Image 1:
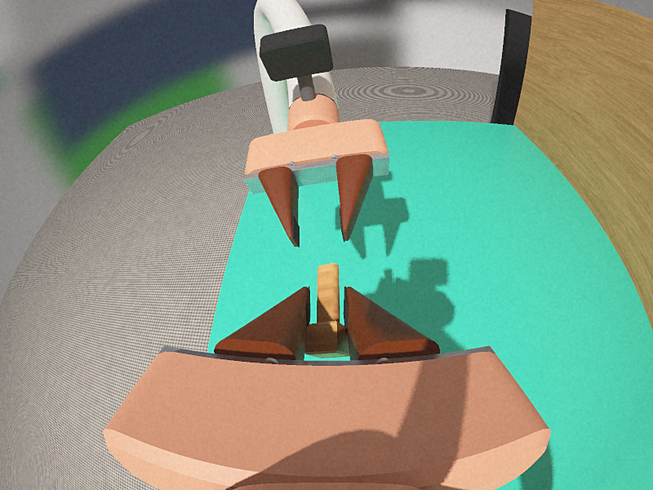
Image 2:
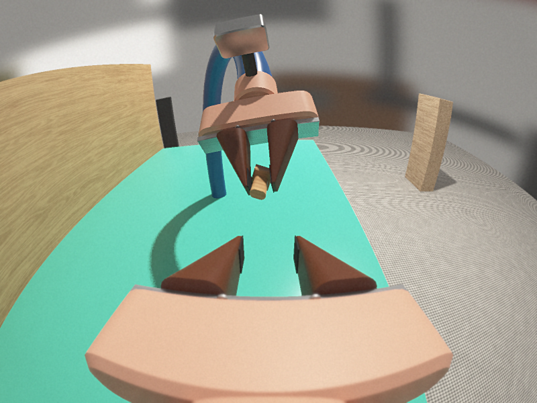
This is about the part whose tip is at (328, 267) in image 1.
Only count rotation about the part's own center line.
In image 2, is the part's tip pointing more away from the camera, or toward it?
toward
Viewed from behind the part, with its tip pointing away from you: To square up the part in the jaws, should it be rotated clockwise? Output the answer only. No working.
yes
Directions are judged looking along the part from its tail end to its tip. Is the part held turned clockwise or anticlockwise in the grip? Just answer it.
anticlockwise
